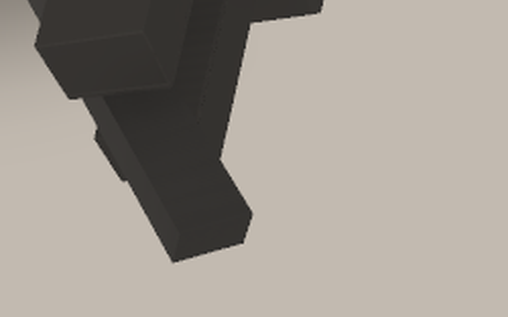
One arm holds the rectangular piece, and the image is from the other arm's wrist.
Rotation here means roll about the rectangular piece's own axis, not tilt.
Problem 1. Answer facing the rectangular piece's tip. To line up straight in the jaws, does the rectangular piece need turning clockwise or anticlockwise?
anticlockwise
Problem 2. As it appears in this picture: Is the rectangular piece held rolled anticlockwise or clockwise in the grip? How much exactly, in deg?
clockwise, 29°
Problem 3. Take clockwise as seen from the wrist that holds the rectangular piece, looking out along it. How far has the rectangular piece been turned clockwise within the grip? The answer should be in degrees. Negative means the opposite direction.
-29
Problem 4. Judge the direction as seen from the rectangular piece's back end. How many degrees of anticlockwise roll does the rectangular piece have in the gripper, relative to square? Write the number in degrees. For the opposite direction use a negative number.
+29
